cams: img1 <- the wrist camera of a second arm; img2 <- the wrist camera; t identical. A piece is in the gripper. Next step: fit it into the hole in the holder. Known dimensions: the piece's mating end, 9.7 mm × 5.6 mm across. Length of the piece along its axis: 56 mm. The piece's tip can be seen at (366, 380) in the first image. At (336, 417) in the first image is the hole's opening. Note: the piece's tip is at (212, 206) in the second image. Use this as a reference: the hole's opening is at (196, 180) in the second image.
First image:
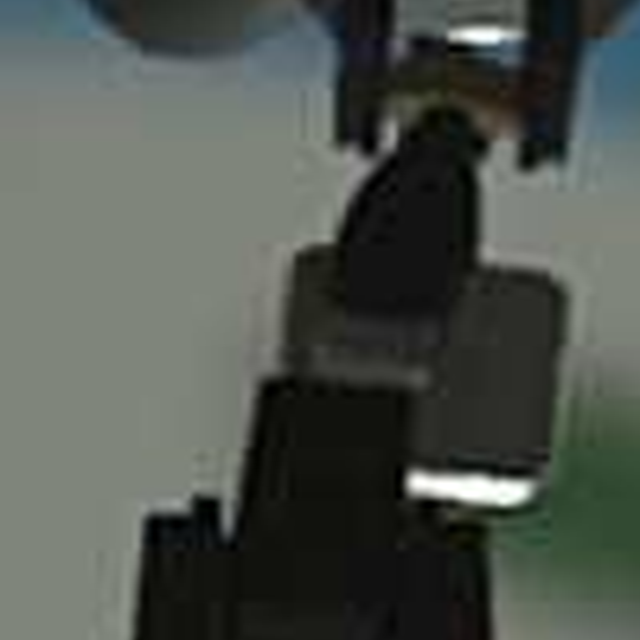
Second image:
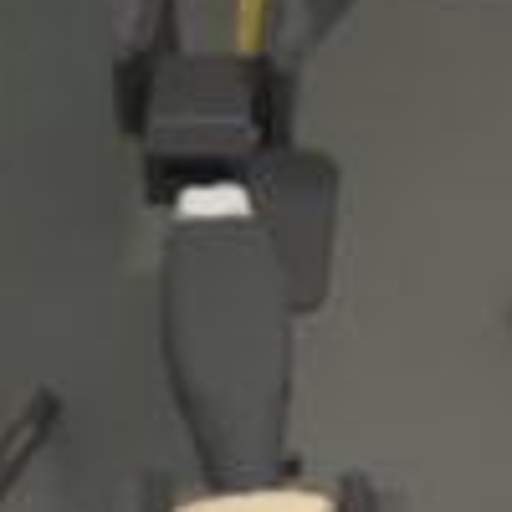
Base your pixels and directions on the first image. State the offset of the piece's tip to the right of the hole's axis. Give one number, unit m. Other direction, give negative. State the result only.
0.0022

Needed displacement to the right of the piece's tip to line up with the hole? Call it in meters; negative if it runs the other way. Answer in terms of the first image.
-0.0022
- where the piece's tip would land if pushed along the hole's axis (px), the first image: (361, 423)
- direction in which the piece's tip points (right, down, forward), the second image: [-0.16, -0.77, 0.62]
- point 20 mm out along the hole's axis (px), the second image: (186, 291)
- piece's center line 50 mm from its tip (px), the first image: (454, 95)

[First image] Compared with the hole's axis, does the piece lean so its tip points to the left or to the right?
left

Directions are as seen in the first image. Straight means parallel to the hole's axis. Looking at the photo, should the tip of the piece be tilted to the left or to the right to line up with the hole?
To the right.
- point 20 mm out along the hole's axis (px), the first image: (355, 274)
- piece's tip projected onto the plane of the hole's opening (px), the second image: (214, 177)
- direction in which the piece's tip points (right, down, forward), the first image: [-0.15, 0.67, -0.73]
